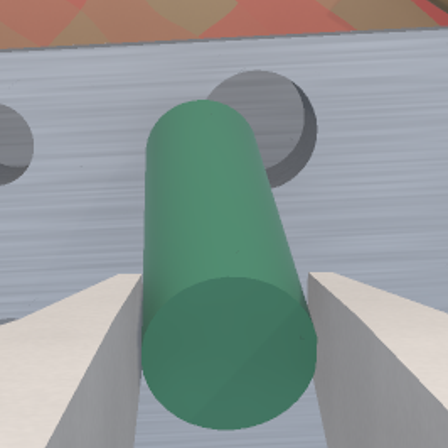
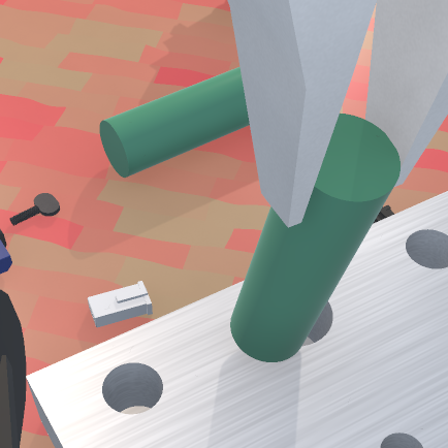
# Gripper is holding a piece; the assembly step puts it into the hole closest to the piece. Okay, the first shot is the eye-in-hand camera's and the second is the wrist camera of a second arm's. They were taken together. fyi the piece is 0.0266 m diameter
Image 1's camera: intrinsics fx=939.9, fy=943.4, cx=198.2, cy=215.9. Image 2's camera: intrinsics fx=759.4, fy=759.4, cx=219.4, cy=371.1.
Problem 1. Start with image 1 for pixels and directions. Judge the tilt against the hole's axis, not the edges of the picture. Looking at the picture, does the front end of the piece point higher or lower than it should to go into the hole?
higher
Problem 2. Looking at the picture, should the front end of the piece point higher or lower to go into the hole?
lower
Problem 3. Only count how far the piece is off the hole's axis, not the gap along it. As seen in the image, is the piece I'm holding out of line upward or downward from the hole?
downward
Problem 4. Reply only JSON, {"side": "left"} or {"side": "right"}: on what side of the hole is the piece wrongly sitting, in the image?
{"side": "left"}
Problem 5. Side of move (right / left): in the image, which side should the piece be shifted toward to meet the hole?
Right
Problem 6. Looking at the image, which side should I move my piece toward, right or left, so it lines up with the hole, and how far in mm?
Right, 13.3 mm
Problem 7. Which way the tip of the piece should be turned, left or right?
It should be turned to the right.
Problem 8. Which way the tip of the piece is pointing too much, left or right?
It points too much to the left.
